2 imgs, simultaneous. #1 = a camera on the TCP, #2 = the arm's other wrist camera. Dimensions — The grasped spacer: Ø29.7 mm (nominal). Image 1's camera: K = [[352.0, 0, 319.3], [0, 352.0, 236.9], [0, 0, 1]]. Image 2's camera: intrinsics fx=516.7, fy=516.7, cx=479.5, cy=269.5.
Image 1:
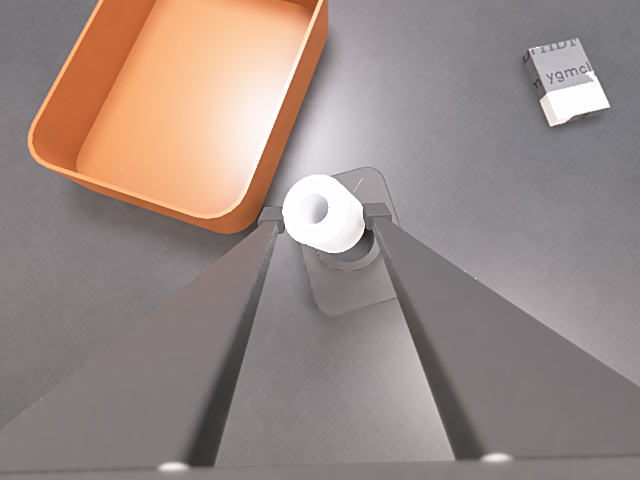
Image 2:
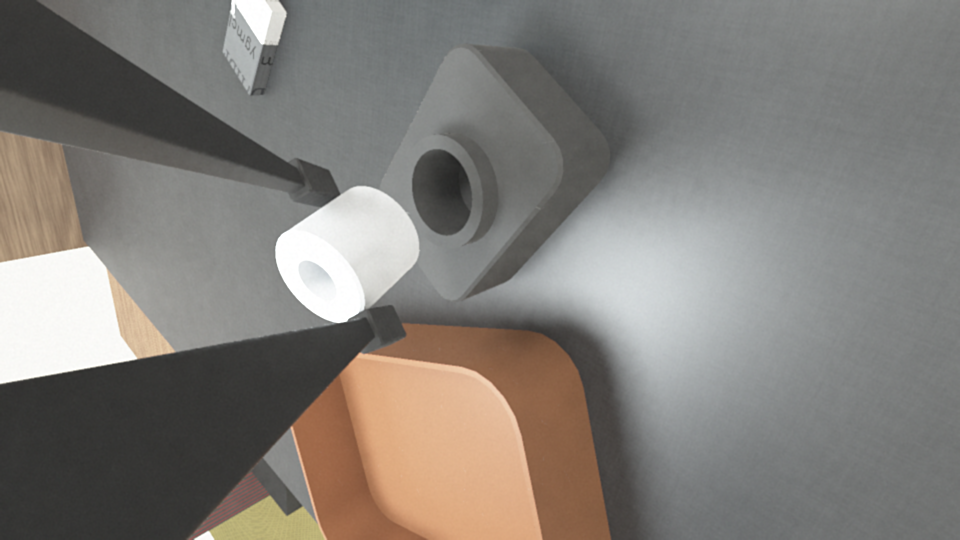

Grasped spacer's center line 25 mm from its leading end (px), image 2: [322, 276]
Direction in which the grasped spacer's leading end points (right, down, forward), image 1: [0.37, 0.17, 0.91]
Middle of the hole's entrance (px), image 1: [348, 235]
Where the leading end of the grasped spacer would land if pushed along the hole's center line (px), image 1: [334, 235]
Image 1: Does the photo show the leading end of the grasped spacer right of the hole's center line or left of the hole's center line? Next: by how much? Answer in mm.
Left, 7.8 mm
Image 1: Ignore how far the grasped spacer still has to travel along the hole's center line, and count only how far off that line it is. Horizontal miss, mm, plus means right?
-7.8 mm
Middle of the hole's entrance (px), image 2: [440, 193]
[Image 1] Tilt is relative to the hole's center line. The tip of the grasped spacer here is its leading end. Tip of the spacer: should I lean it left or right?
Left.
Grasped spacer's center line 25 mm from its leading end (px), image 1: [315, 209]
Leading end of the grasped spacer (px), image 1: [335, 222]
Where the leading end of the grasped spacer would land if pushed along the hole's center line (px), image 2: [449, 213]
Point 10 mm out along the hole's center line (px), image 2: [418, 197]
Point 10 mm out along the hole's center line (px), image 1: [349, 232]
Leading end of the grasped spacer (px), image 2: [377, 231]
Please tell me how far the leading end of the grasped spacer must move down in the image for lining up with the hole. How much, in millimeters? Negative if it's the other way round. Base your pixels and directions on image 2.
-7.5
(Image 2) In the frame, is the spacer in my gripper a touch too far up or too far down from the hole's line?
down
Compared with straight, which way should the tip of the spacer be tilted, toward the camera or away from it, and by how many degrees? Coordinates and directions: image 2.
Toward the camera, 7.8°
